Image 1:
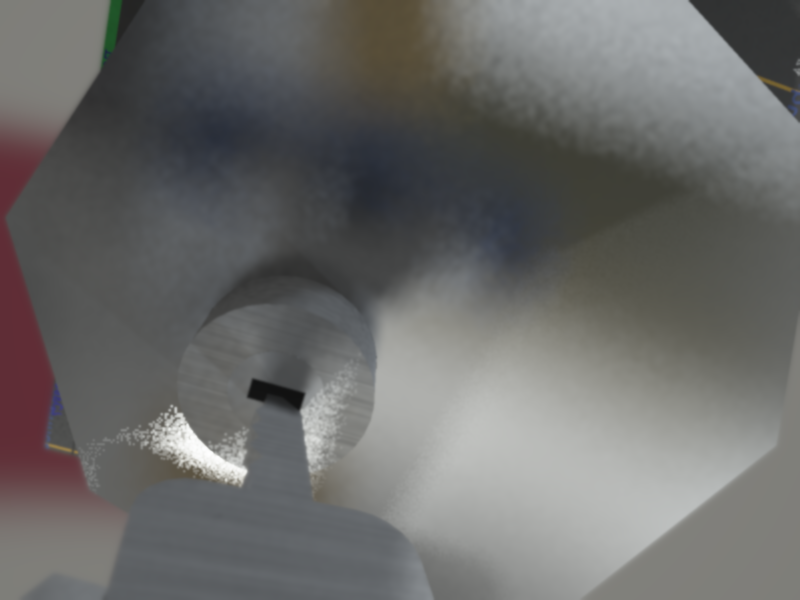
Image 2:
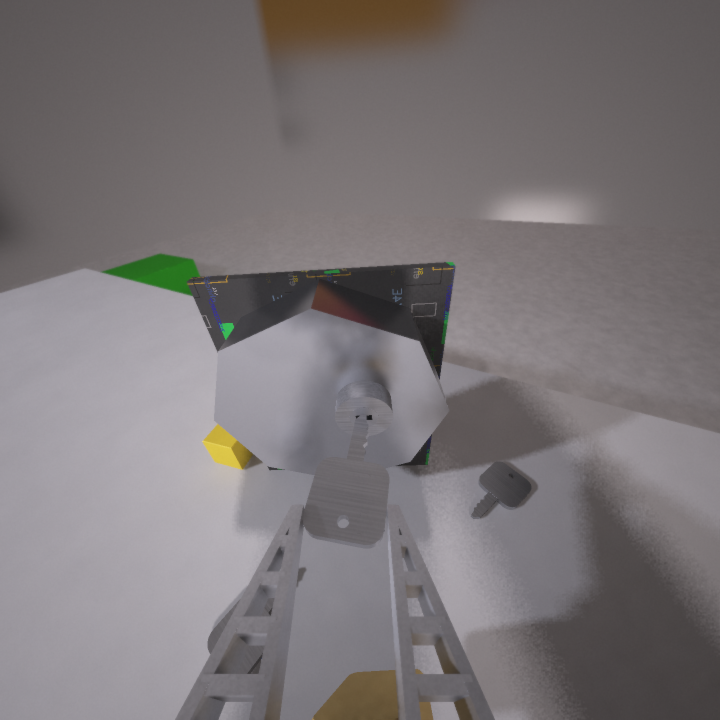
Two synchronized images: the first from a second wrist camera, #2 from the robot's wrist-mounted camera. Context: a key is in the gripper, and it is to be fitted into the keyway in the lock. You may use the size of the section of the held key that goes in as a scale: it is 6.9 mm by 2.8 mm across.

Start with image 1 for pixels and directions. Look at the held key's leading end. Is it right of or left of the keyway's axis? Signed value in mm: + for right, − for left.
-0.2
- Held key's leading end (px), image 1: (271, 404)

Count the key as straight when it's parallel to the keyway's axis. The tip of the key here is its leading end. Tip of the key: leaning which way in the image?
Left
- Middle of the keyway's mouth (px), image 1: (276, 395)
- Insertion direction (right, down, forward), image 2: [0.00, -0.60, 0.80]
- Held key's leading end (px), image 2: (364, 416)

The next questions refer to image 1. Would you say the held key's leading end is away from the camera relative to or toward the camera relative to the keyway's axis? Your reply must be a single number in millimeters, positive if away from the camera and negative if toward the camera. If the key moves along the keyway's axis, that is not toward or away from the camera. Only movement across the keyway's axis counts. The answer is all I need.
1.3

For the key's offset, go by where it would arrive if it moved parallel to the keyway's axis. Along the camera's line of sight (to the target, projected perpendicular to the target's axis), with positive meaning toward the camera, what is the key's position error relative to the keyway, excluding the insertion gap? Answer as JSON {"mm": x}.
{"mm": -1.3}
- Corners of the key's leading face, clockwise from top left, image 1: (267, 393), (282, 397), (276, 415), (260, 411)
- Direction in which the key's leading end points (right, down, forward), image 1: [-0.19, -0.34, 0.92]
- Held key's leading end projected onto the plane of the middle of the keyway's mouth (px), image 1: (272, 402)
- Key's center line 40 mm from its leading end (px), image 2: (345, 511)

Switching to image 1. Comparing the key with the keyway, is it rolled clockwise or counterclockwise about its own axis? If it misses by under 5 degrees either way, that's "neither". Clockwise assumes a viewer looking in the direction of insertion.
neither
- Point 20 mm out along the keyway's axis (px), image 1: (244, 494)
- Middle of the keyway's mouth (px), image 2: (364, 417)
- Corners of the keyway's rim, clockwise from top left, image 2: (355, 415), (372, 415), (372, 419), (356, 420)
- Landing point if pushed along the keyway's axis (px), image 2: (364, 415)
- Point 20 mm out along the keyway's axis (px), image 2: (364, 456)
